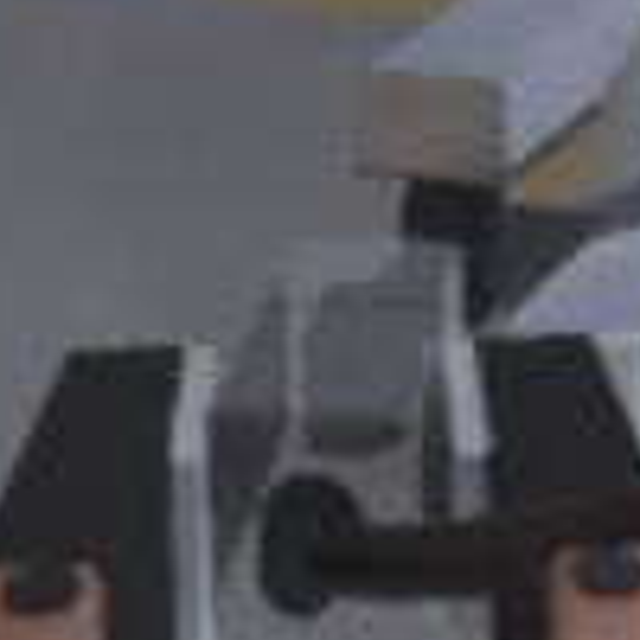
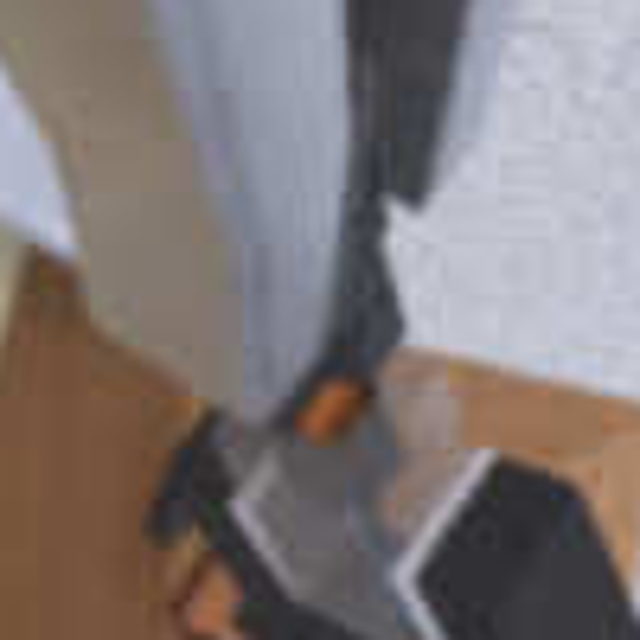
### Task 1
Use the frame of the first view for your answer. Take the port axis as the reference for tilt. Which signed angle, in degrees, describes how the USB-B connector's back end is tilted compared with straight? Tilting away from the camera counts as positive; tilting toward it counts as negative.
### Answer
+4°

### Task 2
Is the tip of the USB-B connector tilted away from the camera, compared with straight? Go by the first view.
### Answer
No

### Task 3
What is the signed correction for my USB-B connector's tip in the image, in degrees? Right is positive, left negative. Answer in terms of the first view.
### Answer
-2°

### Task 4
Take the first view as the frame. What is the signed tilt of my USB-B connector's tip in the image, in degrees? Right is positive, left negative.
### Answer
2°

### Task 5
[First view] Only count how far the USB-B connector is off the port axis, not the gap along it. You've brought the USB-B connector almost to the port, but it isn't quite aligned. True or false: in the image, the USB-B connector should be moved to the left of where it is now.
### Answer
True

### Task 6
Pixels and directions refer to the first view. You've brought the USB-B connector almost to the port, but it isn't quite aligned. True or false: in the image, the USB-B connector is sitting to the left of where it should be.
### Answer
False
